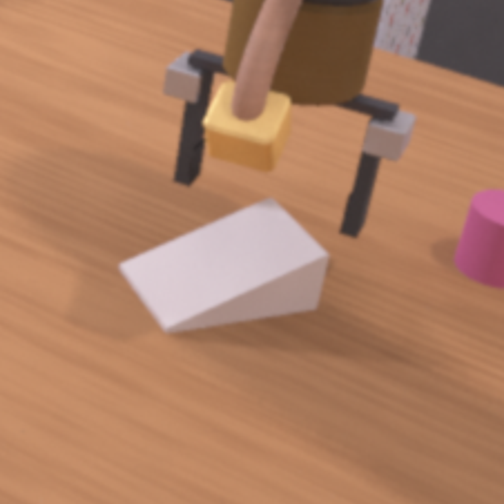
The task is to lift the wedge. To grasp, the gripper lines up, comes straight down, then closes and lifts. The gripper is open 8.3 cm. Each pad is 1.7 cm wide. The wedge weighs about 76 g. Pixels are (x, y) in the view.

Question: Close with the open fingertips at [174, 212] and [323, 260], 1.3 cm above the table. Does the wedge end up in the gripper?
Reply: No
